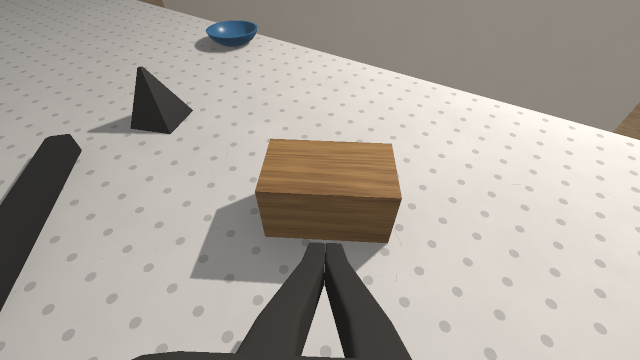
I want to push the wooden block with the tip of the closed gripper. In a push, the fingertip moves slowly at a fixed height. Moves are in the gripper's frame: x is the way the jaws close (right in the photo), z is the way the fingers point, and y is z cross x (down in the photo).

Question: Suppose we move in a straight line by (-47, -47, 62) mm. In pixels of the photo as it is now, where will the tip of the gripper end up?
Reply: (264, 160)

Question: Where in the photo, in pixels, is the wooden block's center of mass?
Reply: (328, 190)

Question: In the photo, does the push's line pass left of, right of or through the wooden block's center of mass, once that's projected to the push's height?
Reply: Left of it

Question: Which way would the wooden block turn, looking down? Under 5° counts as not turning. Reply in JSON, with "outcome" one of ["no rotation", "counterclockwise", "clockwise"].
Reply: {"outcome": "clockwise"}

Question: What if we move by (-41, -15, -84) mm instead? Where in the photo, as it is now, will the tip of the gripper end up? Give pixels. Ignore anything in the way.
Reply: (168, 320)

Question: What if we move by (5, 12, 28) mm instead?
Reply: (332, 256)

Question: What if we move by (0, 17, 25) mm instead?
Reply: (324, 263)

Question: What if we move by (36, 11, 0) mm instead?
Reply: (388, 275)

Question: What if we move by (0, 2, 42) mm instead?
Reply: (325, 234)

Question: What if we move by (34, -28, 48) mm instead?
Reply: (375, 192)

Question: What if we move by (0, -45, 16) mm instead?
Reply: (327, 171)

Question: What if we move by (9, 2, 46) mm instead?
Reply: (337, 232)
